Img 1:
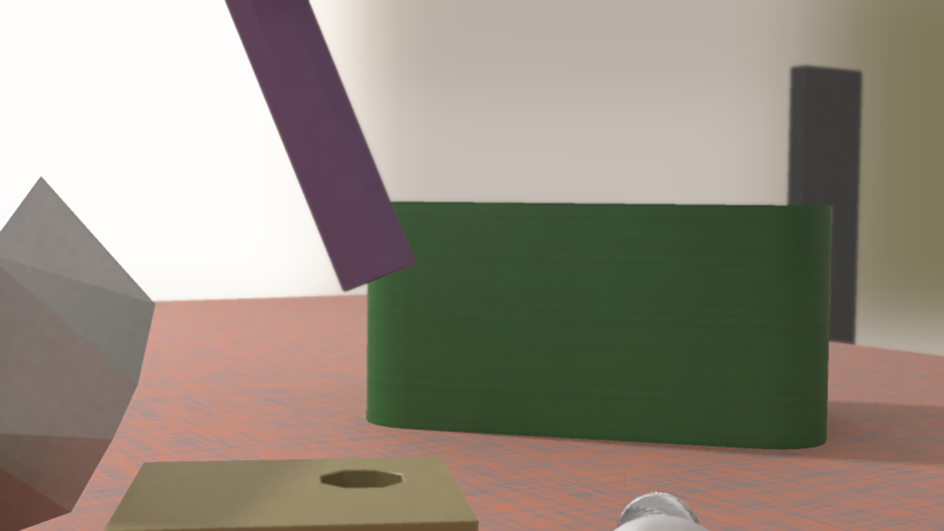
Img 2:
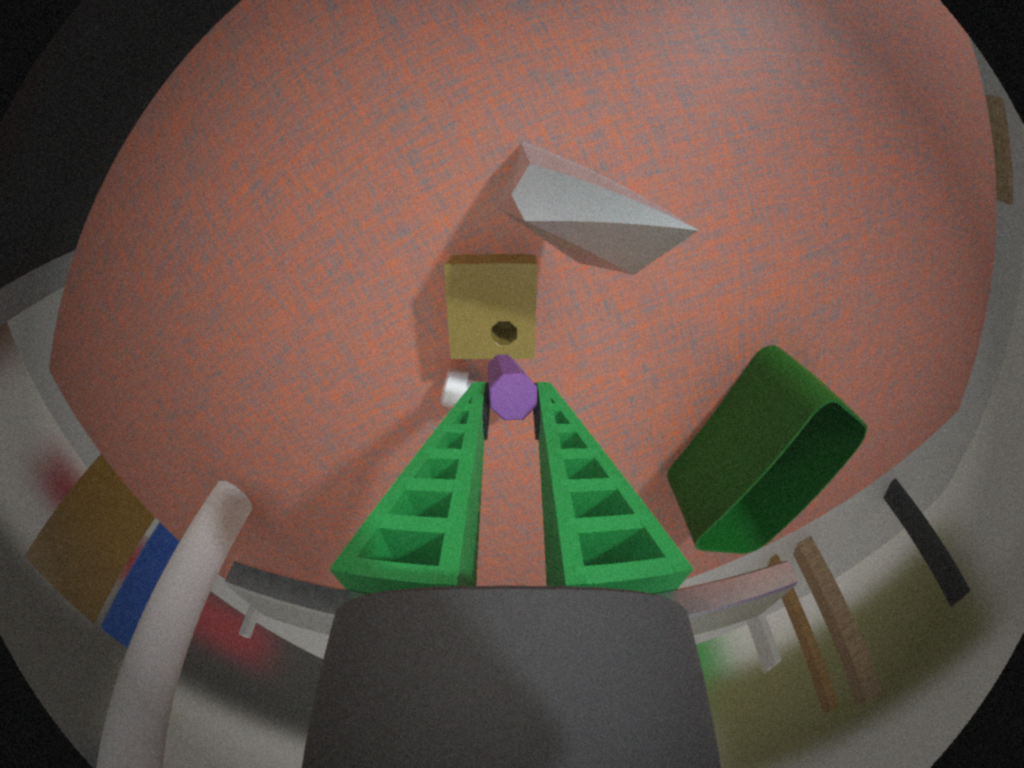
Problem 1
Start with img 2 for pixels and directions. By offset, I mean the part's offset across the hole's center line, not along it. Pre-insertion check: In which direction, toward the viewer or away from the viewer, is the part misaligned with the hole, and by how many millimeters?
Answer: Away from the viewer, 2.7 mm
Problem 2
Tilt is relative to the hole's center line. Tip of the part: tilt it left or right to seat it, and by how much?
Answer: Right by 3.0°
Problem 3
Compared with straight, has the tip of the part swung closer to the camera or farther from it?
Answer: farther
